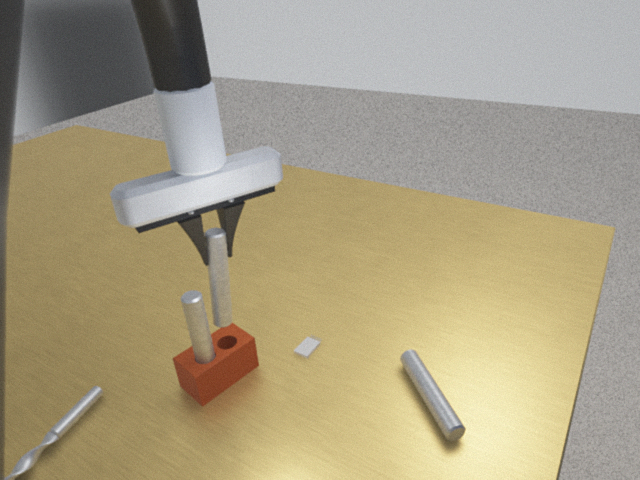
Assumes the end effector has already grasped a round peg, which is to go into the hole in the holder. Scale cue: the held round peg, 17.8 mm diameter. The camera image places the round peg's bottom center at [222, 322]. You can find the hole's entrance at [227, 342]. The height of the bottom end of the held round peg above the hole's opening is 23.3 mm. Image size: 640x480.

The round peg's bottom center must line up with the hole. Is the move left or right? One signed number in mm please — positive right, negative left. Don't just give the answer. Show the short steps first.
Bottom at [222, 322], hole at [227, 342]
Gap along the axis ≈ 23.3 mm
Pushed straight in, it lands at [226, 341]
Its miss has a component of 0.1 px left
Scale that way ≈ 1.08 px/mm
Offset = 0.1 / 1.08 = 0.1 mm
=> 0.1
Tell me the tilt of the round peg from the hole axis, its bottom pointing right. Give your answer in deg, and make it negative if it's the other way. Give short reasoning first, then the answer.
Bottom at [222, 322]
50 mm back along its center line: [218, 276]
If it were straight, that would be at [214, 278]
The difference has a component of 5.0 px right
At about 1.17 px/mm, that's 5.0 / 1.17 = 4.3 mm
Its upper end leans asin(4.3 / 50) = 5° that way, so its bottom points left
=> -5
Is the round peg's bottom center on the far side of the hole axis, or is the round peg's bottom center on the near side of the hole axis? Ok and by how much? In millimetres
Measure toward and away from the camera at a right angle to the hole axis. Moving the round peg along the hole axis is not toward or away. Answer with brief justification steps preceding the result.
Bottom at [222, 322], hole at [227, 342]
Gap along the axis ≈ 23.3 mm
Pushed straight in, it lands at [226, 341]
Its miss has a component of 0.8 px to the far side
Scale that way ≈ 0.69 px/mm
Offset = 0.8 / 0.69 = 1.2 mm
=> far side, 1.2 mm
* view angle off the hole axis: 50°
